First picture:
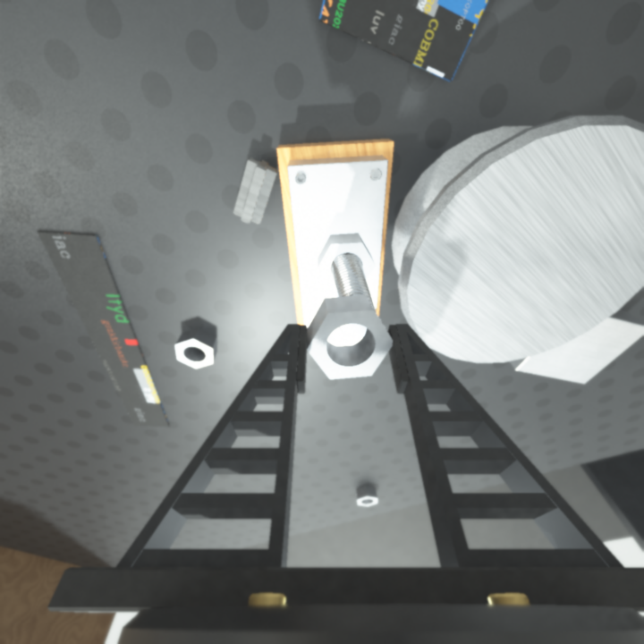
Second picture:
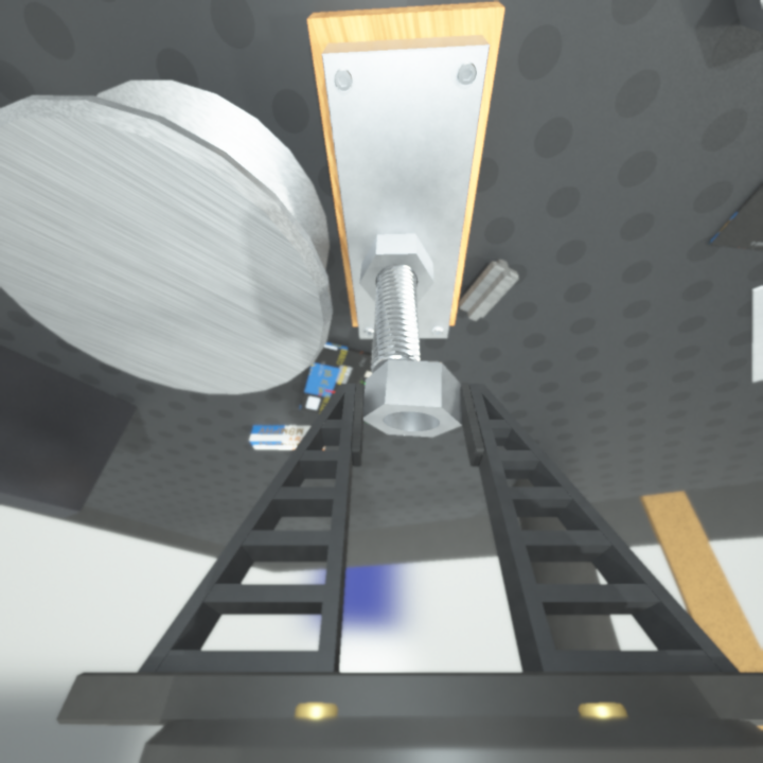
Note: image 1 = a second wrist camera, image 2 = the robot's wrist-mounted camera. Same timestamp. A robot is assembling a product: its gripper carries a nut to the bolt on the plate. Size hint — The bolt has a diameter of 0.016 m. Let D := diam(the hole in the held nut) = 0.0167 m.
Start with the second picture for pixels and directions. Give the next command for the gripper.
Tilt the nut's back end 3° right and 11° to the near side, pivoting on its leading end. Move the nut 5.5 mm left. Then push it straight on.
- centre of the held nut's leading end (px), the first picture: (344, 327)
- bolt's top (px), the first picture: (358, 322)
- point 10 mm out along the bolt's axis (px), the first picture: (362, 339)
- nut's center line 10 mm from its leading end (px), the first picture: (349, 340)
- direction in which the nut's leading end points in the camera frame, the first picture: [-0.08, -0.44, 0.89]
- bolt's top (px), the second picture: (395, 372)
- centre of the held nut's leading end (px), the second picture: (413, 380)
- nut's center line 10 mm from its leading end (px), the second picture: (411, 410)
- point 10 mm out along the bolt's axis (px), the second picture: (395, 399)
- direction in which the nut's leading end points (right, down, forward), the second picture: [0.08, -0.89, 0.44]
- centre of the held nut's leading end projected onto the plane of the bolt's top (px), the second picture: (412, 373)
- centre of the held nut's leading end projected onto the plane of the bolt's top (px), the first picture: (344, 322)
